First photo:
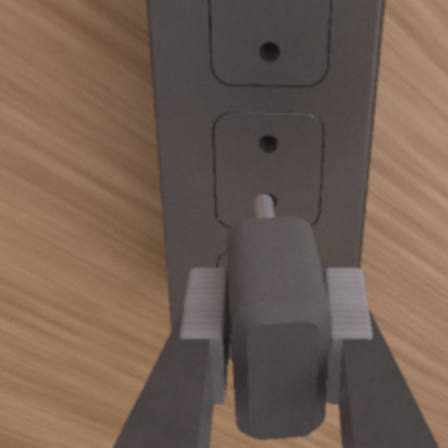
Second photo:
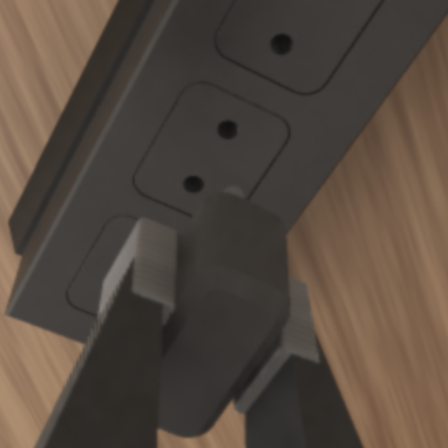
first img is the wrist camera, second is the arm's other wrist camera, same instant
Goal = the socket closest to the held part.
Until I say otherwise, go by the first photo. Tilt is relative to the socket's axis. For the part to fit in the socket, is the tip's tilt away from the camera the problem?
No
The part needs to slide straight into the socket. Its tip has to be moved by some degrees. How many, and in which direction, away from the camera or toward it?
3 degrees, away from the camera.
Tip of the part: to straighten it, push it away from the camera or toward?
Away
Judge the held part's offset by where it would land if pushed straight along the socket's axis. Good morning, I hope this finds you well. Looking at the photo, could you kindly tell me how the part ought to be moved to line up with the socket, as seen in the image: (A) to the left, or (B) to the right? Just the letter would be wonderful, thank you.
B
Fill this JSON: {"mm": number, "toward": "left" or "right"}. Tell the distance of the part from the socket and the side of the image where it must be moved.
{"mm": 1, "toward": "right"}
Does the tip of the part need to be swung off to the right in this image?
Yes.
